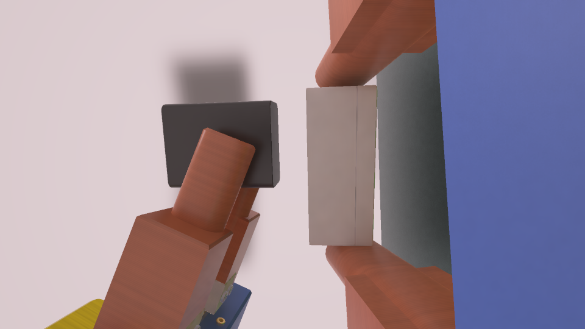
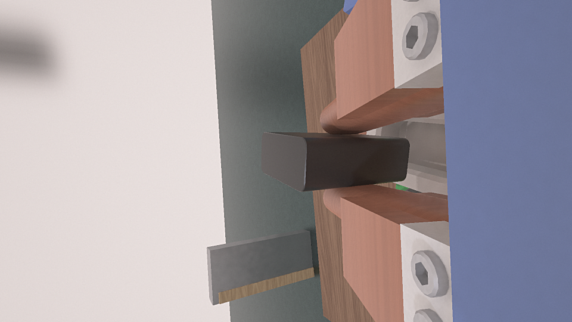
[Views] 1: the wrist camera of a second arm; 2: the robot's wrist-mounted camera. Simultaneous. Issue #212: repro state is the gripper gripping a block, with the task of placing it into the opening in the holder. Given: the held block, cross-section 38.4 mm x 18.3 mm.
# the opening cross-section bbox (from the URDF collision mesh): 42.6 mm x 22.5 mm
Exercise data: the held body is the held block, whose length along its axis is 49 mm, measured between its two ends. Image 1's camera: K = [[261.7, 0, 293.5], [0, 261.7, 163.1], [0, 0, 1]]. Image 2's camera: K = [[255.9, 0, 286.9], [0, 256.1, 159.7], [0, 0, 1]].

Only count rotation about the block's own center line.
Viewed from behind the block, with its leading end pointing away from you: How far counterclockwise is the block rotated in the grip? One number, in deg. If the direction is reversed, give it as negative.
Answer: -10
